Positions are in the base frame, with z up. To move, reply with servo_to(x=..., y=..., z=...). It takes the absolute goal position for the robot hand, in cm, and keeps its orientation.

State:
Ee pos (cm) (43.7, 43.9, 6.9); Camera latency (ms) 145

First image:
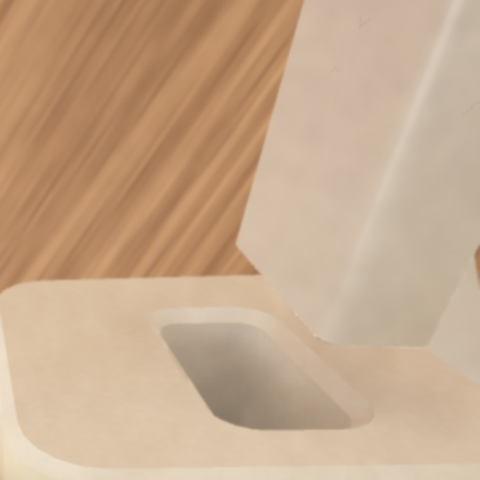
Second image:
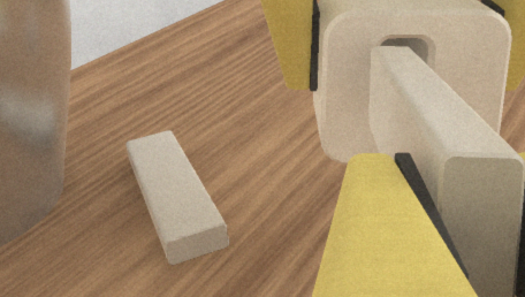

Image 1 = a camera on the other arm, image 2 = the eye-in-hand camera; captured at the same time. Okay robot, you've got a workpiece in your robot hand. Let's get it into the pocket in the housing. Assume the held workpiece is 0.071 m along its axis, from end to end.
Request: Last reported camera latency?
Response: 145 ms

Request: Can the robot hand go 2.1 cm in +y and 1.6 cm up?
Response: servo_to(x=43.7, y=46.0, z=8.5)
